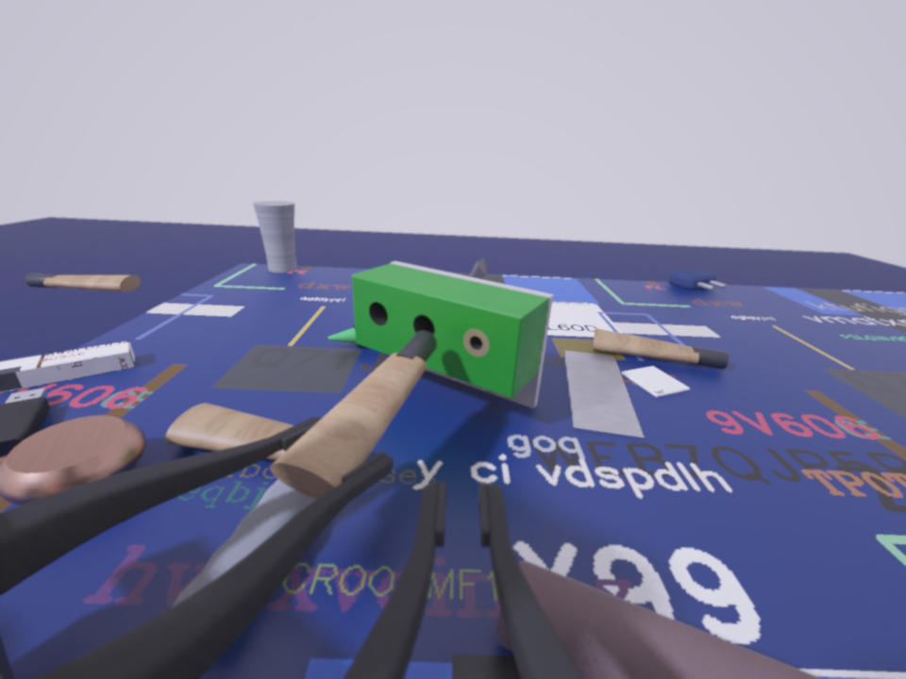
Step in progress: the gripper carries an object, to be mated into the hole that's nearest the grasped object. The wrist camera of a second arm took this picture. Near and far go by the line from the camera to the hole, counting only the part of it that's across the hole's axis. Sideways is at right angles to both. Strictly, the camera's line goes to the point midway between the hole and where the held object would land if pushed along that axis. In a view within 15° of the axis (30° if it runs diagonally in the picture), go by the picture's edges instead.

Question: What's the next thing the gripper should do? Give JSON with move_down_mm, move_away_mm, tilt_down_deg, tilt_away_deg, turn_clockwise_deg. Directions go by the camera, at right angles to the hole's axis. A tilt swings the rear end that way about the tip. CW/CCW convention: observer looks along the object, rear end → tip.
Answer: {"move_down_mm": -6.0, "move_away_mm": 7.2, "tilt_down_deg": -13, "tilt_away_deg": 2, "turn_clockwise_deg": 0}
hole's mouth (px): [423, 327]
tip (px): [426, 341]
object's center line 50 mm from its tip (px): [362, 414]
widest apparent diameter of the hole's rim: 27 px
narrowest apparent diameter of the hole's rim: 20 px

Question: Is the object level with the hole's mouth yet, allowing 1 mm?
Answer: no
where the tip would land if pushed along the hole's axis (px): [440, 333]
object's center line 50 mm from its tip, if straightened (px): [340, 390]
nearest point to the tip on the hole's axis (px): [409, 335]
